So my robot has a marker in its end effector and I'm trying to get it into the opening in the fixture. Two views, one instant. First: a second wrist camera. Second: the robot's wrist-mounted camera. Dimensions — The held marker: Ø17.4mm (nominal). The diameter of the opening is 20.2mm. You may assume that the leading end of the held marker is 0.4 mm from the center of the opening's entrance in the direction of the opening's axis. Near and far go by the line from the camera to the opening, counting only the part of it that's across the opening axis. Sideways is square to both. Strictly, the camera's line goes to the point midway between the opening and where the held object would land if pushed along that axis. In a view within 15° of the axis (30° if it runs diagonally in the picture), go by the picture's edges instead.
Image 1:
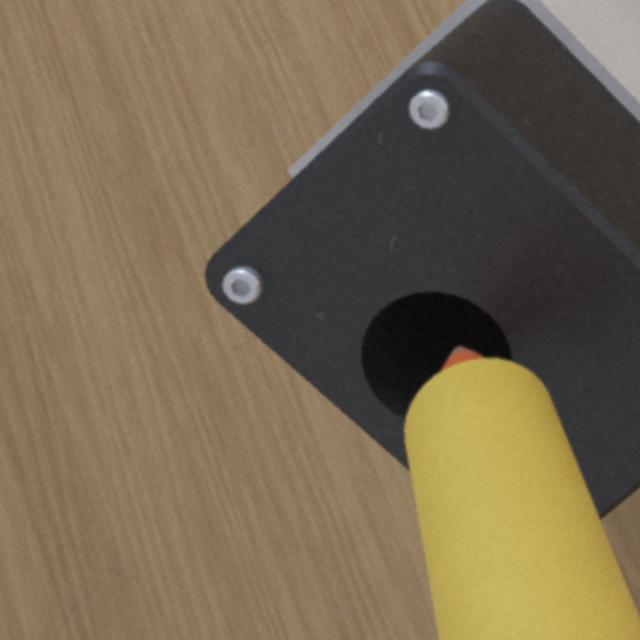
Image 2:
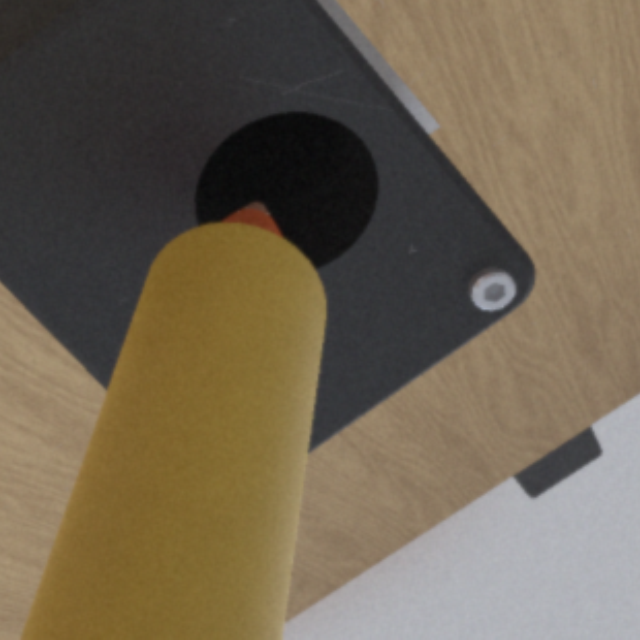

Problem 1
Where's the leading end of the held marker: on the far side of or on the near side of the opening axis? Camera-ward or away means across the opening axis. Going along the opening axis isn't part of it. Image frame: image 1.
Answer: near side
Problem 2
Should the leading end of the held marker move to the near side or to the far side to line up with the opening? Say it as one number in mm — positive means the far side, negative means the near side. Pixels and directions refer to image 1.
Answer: 2.8
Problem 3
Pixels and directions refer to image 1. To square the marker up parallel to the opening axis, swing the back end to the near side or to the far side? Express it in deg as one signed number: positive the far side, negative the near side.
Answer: 10
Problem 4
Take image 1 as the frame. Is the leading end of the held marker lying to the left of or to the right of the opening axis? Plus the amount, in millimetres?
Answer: right, 2.1 mm
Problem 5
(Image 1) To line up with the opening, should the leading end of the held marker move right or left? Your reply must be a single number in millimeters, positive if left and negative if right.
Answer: 2.1
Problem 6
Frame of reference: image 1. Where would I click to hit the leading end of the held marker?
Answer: [459, 352]
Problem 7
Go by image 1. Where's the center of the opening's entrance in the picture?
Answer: [437, 361]
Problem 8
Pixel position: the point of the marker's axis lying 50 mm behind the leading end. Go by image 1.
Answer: [517, 555]
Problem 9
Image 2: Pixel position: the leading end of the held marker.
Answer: [256, 209]
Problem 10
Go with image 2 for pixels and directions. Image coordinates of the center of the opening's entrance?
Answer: [286, 196]
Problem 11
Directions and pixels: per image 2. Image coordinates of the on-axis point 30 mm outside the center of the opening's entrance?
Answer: [371, 338]
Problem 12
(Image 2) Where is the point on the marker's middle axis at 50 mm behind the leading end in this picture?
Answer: [193, 468]
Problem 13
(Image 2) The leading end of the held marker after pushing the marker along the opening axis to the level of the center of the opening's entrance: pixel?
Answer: [255, 207]
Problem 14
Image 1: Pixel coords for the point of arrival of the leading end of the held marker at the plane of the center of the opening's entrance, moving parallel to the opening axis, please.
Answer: [460, 351]
